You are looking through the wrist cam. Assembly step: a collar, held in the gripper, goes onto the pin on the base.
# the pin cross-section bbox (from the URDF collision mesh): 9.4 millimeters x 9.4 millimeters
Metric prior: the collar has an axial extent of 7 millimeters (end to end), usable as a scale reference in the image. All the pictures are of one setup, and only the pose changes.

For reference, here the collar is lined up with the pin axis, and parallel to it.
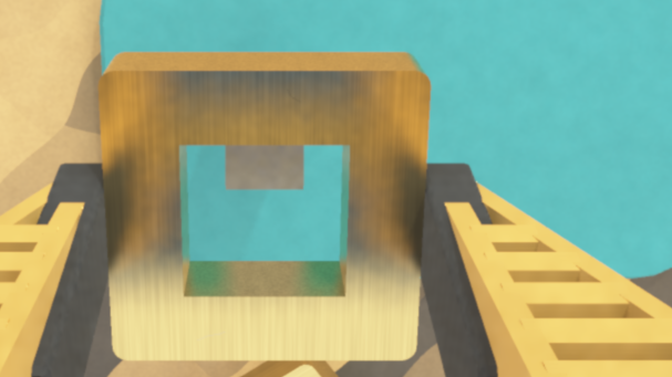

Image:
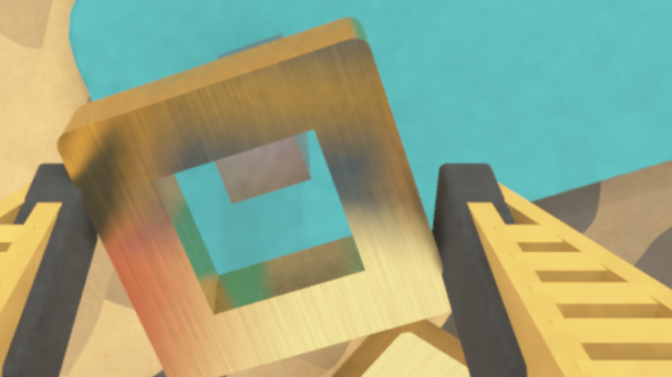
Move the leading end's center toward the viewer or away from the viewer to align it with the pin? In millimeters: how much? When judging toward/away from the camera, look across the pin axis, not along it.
2 mm toward
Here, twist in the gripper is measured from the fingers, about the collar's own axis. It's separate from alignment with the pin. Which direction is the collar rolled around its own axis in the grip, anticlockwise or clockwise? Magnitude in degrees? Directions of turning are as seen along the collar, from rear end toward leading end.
20° anticlockwise
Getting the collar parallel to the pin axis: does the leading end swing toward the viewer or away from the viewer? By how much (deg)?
0°
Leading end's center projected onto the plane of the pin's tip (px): (263, 172)
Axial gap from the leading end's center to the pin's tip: 4 mm

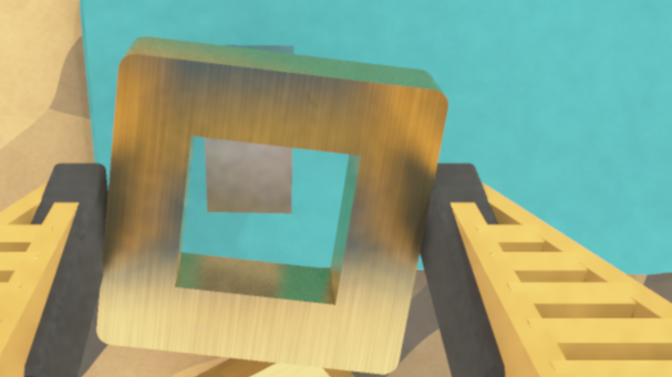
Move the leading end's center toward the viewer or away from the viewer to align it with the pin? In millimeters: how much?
0 mm
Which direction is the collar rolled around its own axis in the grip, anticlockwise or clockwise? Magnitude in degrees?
7° clockwise
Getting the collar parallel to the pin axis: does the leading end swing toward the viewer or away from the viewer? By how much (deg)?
8° toward
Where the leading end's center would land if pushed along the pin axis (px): (266, 179)
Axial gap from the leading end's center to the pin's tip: 3 mm

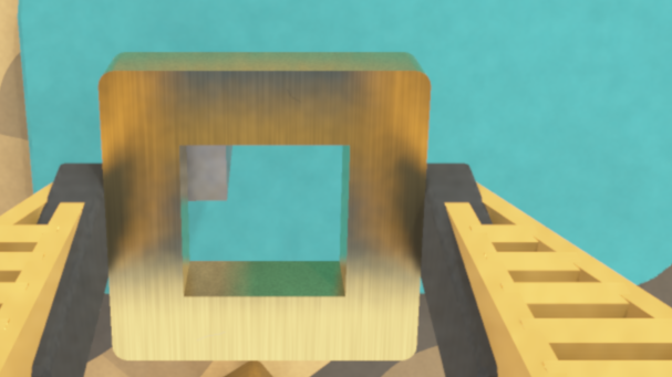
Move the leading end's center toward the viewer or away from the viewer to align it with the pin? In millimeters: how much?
2 mm toward
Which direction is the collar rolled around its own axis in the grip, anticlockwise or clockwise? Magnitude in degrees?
0°
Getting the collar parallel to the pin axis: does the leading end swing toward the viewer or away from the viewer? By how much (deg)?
0°
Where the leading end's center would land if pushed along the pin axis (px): (264, 189)
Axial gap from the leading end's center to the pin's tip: 1 mm

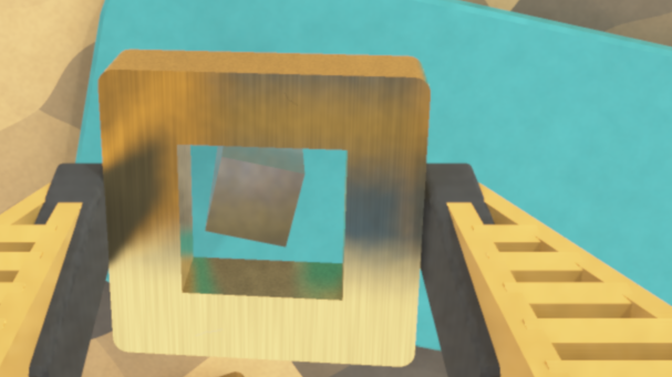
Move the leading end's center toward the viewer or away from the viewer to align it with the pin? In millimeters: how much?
3 mm away
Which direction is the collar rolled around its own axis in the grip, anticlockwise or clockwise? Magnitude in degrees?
0°
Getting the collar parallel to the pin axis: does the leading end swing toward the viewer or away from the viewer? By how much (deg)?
1° toward
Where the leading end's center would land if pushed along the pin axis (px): (267, 176)
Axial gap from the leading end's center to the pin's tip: 4 mm

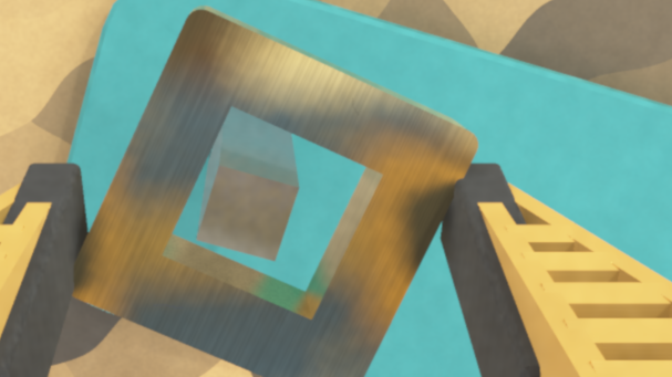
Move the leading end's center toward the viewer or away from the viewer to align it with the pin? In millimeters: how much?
4 mm away
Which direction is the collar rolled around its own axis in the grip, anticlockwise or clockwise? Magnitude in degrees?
25° clockwise
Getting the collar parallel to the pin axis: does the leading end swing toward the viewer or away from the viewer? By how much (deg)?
6° toward
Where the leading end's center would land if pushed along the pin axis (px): (268, 177)
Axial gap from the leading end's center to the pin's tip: 5 mm

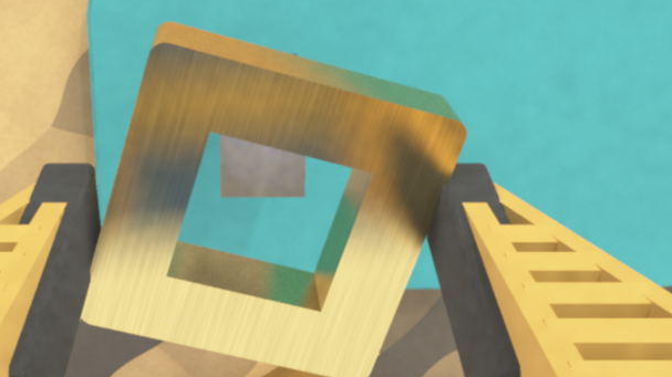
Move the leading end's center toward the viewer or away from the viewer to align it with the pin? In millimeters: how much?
2 mm toward
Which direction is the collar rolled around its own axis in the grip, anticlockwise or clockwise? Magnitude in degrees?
17° clockwise
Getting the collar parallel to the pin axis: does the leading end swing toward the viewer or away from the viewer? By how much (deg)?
3° away
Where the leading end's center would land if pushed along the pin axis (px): (264, 176)
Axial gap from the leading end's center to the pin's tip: 4 mm

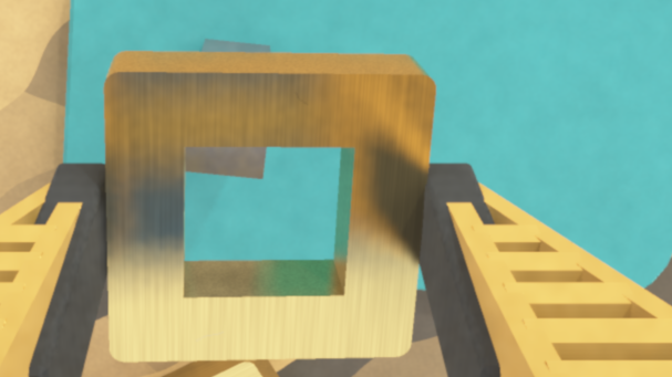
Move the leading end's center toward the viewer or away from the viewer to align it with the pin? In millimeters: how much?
3 mm toward
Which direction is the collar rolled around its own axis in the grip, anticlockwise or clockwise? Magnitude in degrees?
2° clockwise
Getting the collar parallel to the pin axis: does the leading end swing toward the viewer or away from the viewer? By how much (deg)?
1° away
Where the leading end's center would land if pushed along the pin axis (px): (262, 162)
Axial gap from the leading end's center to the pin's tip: 8 mm
